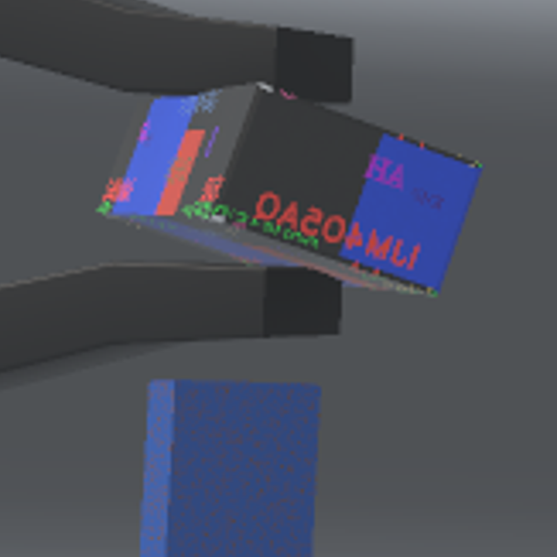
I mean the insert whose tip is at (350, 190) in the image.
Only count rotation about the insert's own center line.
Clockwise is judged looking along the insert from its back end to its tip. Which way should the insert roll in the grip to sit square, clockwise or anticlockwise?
Clockwise
